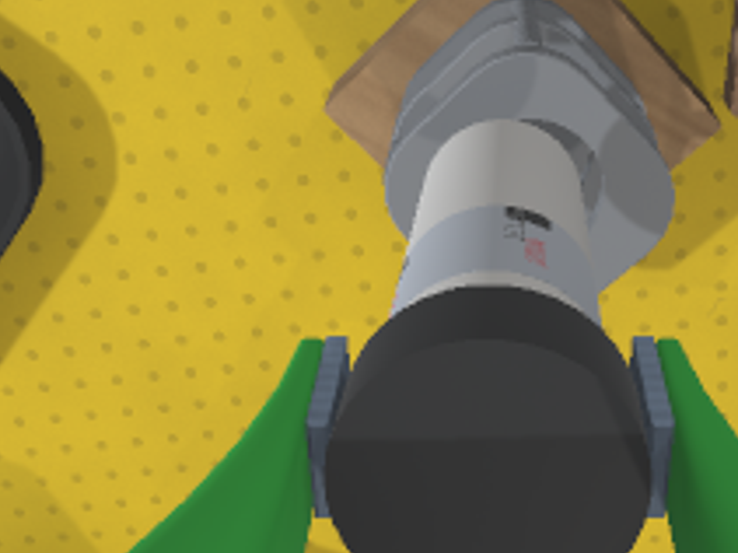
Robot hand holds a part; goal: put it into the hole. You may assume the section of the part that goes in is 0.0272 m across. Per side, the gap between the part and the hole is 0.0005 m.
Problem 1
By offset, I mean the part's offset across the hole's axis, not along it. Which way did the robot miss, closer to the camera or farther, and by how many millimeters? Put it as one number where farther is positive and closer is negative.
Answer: -5.5 mm
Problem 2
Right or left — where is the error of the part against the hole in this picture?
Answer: Left
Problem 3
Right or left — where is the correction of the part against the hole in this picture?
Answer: Right
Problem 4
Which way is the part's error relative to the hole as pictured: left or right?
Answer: Left
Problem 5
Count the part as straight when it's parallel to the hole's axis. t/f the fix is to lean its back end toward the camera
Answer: false
